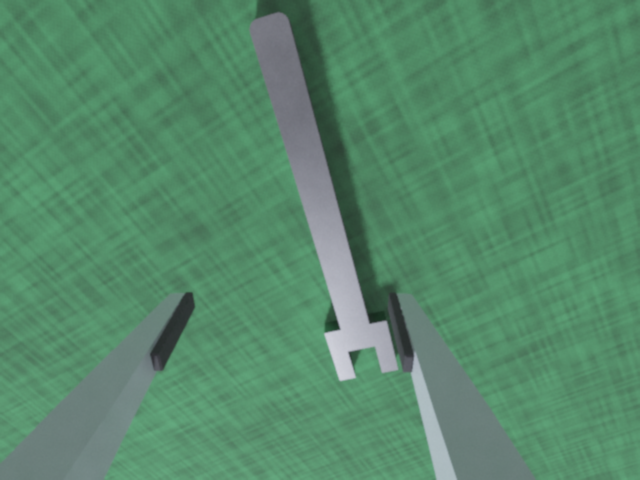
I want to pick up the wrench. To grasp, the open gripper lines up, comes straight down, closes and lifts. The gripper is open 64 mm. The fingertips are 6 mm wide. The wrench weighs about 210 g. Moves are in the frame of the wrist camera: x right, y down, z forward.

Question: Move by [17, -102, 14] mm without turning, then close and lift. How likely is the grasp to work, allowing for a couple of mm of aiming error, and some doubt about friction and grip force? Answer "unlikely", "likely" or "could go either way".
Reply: could go either way

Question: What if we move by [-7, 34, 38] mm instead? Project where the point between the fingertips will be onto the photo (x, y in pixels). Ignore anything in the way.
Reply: [280, 365]

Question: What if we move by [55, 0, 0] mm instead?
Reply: [455, 299]
